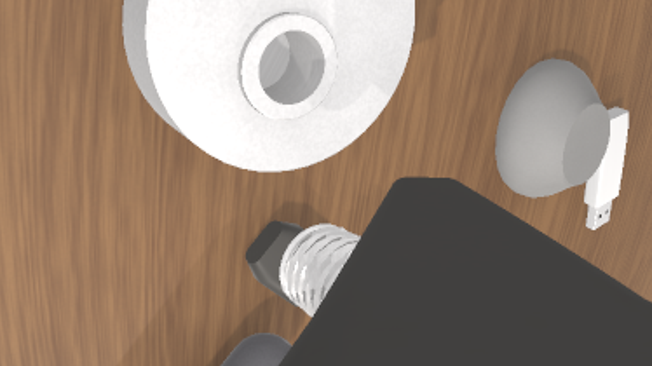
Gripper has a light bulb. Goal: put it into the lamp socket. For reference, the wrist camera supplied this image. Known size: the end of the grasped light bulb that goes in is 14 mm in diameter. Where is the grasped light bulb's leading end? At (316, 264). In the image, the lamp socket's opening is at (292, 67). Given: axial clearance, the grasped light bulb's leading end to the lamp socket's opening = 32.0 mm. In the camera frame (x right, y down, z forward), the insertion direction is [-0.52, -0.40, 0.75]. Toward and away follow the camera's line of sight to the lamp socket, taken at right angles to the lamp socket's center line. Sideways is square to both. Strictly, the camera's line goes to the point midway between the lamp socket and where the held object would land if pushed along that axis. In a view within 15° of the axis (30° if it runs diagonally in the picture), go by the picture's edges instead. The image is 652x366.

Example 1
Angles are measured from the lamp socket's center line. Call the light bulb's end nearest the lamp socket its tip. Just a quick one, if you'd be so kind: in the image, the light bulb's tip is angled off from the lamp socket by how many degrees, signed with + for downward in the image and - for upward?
+5°

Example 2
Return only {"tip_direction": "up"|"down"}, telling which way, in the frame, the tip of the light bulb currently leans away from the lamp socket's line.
{"tip_direction": "down"}

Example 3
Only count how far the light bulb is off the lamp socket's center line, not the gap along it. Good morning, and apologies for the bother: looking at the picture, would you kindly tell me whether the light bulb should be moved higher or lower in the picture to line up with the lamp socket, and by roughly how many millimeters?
Higher, by 27.1 mm

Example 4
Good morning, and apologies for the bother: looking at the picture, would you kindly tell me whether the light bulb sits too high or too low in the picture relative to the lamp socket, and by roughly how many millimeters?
Too low, by 27.1 mm

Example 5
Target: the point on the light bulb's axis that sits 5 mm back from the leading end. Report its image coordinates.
(334, 276)

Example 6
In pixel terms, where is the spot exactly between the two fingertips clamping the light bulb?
(415, 310)

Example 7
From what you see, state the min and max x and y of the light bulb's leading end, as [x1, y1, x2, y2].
[278, 223, 351, 304]

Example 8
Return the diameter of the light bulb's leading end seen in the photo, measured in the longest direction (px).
86 px

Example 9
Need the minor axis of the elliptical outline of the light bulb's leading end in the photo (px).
67 px

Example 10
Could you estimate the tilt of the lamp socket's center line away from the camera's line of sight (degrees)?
32°

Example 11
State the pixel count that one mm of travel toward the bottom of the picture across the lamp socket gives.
5.1

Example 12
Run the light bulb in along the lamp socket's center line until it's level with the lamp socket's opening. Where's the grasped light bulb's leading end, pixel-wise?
(229, 191)

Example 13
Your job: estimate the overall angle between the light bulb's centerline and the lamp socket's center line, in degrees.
7°
